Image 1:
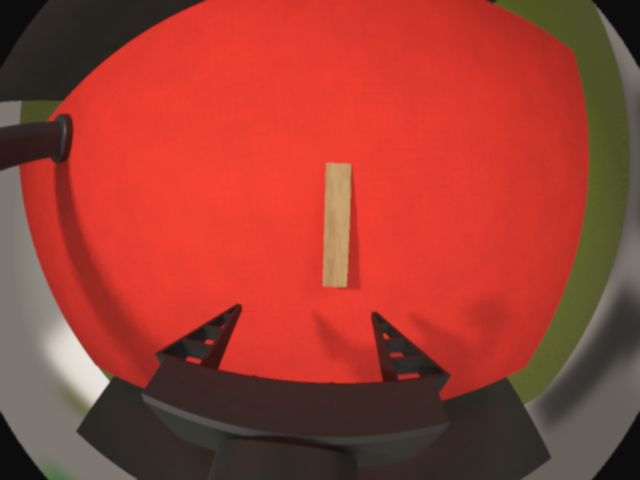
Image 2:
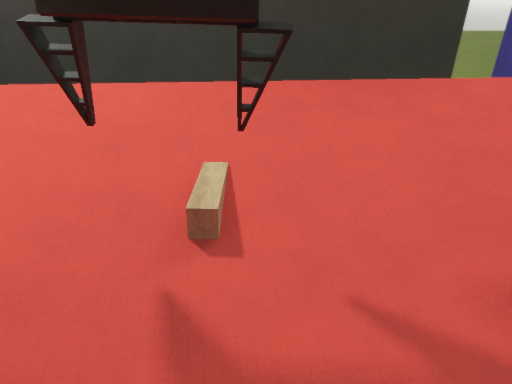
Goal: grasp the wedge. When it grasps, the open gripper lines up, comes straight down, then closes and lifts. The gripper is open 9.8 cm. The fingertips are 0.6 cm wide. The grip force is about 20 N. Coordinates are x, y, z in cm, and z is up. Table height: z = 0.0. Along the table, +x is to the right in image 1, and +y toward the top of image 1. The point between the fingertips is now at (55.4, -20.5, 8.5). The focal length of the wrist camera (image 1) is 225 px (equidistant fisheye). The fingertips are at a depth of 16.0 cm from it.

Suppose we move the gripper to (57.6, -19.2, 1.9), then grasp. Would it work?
Yes.

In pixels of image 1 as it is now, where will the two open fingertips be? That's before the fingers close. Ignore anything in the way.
(283, 257) and (383, 261)

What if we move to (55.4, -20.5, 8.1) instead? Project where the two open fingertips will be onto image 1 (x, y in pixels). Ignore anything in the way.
(243, 303) and (370, 310)

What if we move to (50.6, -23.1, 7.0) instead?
(205, 315) and (309, 327)

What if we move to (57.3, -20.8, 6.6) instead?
(271, 298) and (389, 302)

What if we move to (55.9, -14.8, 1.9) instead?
(263, 213) and (369, 217)
